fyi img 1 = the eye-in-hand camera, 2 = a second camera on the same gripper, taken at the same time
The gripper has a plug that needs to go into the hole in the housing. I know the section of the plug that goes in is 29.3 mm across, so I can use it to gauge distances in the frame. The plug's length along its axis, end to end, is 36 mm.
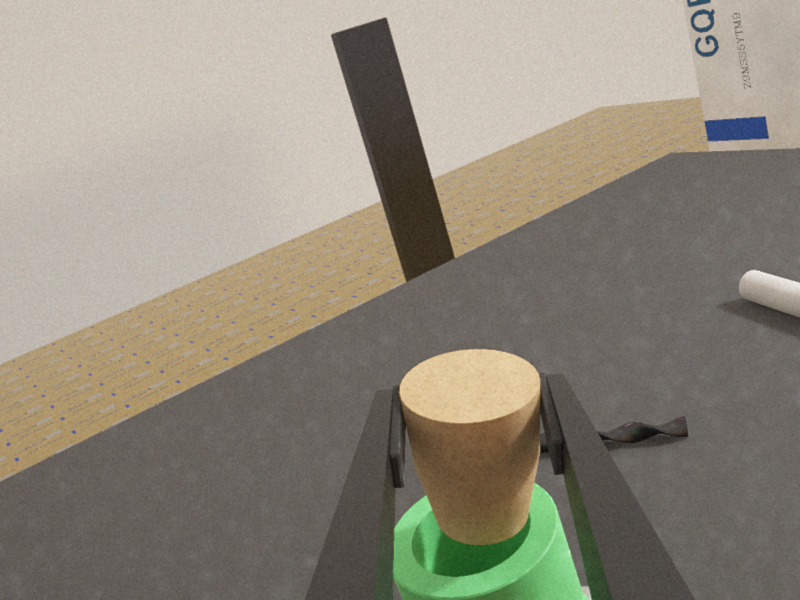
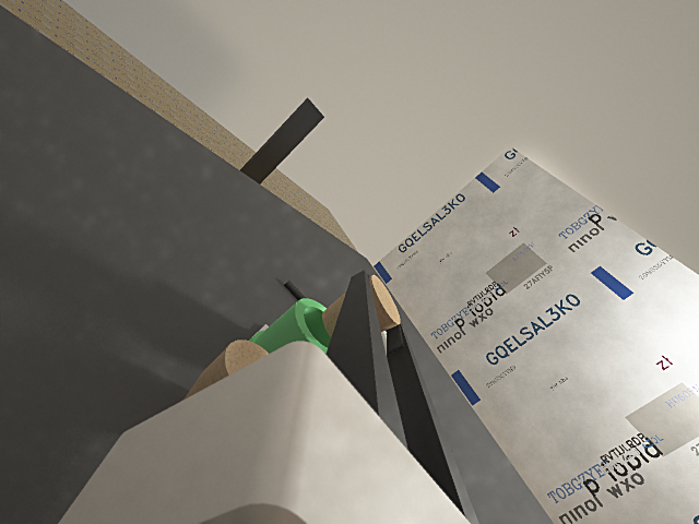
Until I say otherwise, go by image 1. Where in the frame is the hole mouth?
[470, 530]
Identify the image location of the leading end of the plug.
[481, 513]
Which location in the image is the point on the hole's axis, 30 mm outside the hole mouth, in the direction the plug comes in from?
[433, 430]
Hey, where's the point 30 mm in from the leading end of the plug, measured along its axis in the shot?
[471, 407]
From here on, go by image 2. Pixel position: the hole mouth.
[323, 327]
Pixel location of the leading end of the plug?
[333, 327]
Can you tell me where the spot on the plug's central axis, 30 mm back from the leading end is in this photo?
[376, 304]
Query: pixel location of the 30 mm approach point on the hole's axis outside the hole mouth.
[359, 296]
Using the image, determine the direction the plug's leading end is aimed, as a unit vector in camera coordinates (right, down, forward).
[-0.84, 0.49, 0.25]
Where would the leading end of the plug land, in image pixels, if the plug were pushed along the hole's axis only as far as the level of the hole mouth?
[328, 331]
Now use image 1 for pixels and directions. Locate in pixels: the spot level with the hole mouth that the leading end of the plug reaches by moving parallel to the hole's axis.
[486, 527]
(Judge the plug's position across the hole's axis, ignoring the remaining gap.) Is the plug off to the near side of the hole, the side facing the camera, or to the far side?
near
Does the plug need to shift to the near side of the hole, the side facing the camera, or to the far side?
far
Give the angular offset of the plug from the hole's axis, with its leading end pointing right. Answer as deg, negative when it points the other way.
-11
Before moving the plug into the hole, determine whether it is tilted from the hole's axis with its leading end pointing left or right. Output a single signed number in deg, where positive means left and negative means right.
11
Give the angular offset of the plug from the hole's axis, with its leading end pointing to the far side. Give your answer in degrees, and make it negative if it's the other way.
2
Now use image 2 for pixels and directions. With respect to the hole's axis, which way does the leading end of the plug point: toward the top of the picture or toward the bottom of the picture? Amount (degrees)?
up, 11 degrees
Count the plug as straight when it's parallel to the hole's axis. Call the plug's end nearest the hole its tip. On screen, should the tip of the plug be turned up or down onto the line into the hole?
down
